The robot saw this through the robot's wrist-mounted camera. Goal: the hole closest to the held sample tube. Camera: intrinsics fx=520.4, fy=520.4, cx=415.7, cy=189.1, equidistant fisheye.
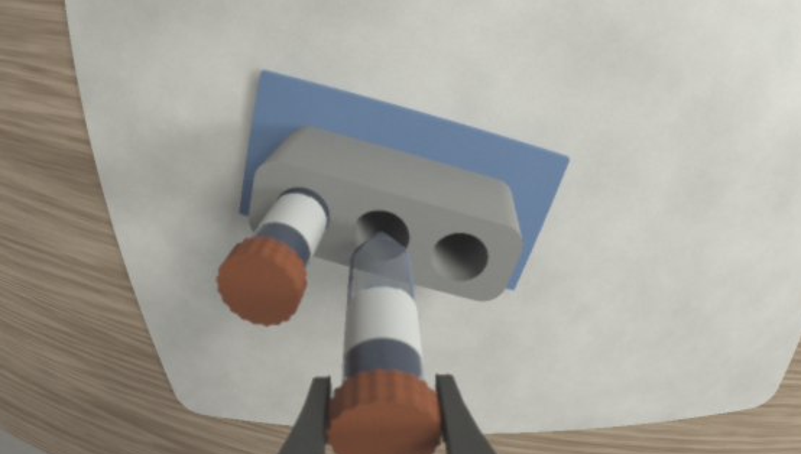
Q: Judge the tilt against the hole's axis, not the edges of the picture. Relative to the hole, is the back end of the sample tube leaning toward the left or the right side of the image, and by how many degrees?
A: Toward the right side, 8 degrees

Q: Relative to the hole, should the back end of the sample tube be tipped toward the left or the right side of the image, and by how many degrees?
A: Toward the left side, 8 degrees

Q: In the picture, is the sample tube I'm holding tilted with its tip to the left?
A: Yes
